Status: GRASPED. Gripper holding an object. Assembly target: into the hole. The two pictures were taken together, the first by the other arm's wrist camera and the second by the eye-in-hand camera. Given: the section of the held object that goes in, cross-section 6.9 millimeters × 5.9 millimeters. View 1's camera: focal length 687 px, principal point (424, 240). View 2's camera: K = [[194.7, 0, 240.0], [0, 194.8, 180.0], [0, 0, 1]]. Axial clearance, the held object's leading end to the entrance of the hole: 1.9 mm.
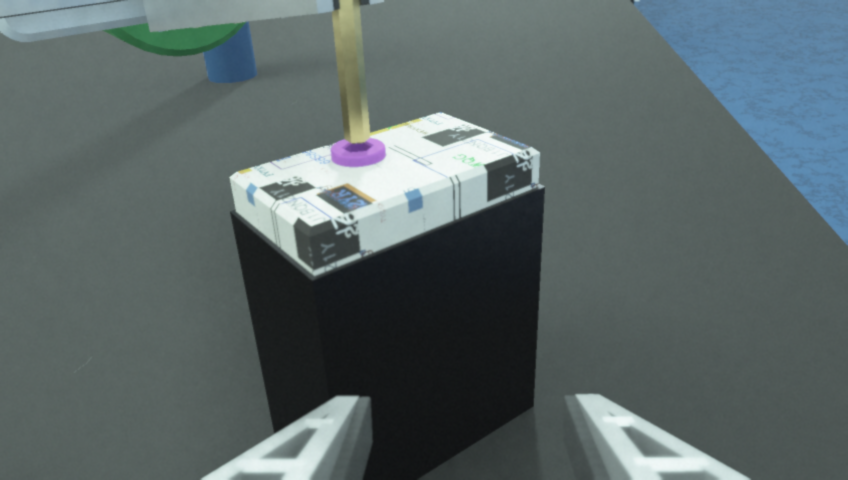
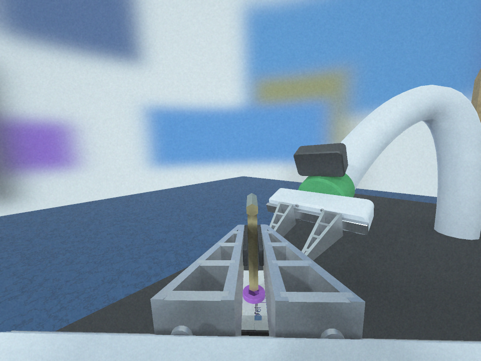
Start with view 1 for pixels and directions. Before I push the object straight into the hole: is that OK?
Yes. It's lined up and straight, so slide it straight in.
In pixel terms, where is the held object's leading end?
(357, 140)
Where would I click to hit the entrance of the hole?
(357, 146)
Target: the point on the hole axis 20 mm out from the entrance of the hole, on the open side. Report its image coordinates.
(351, 72)
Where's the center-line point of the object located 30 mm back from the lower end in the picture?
(347, 24)
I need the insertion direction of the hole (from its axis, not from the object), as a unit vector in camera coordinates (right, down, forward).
[0.04, 0.87, 0.49]
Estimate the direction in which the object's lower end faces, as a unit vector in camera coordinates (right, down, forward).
[0.04, 0.87, 0.49]
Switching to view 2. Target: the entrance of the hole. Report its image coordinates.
(253, 291)
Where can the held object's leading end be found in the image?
(253, 288)
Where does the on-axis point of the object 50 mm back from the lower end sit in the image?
(252, 216)
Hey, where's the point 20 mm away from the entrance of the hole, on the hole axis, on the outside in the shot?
(253, 263)
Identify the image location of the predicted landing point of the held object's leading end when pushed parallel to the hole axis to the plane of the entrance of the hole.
(253, 291)
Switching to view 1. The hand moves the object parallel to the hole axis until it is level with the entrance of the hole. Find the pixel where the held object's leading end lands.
(358, 146)
